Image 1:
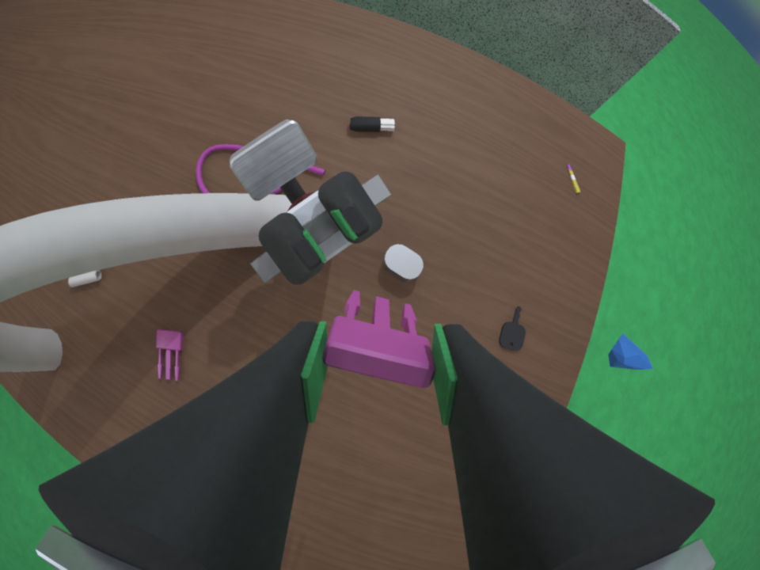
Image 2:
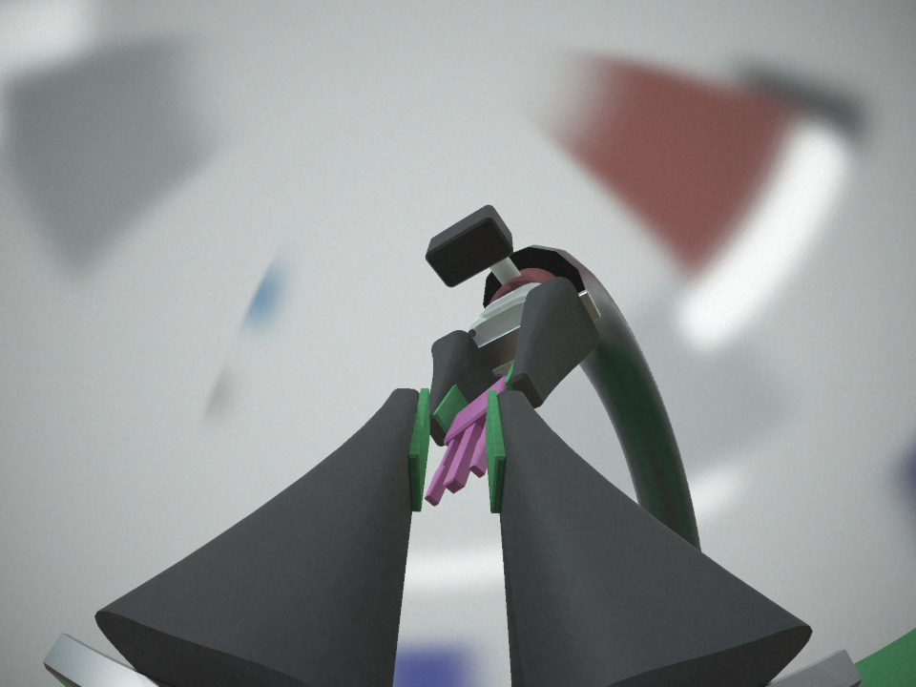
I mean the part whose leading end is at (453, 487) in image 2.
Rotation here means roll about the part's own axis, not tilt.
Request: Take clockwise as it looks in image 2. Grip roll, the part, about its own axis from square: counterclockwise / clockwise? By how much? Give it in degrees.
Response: 14 degrees counterclockwise

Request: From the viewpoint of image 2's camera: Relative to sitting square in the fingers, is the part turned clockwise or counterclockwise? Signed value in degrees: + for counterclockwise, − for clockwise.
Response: 14

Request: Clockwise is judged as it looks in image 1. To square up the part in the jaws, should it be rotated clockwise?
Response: no

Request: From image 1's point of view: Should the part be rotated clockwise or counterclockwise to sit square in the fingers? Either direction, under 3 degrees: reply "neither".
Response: counterclockwise
